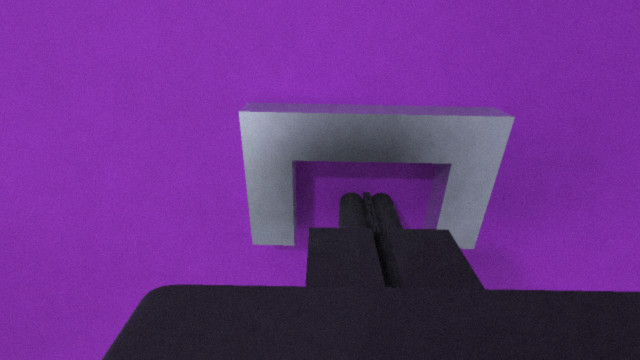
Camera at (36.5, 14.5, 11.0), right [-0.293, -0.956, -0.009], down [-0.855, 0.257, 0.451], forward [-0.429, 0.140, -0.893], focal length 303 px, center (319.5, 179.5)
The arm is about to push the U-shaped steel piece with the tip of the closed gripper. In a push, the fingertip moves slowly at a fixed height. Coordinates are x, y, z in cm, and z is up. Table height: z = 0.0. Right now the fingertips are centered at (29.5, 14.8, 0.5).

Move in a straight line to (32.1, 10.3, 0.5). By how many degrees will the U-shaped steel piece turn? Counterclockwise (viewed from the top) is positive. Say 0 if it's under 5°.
20
